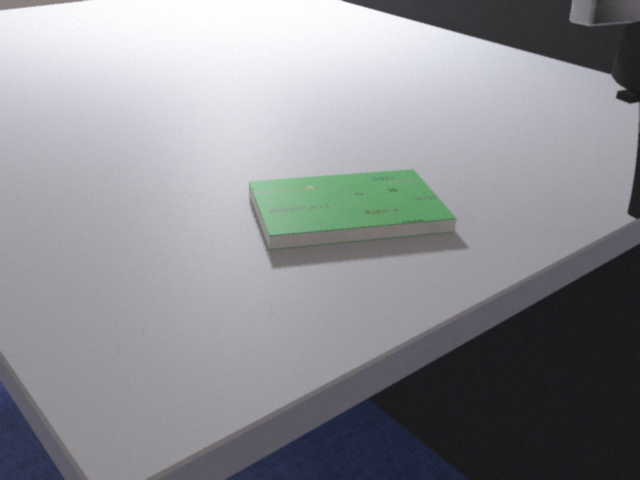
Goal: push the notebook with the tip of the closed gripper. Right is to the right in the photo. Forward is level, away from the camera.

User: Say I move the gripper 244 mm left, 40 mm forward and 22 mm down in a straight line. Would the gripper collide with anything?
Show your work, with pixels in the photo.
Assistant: Path of the gripper's tip: (635, 216) to (329, 208)
Height above the table: 18 mm to -3 mm
After 148 mm, a finger hits the notebook at (441, 201).
Answer: Yes
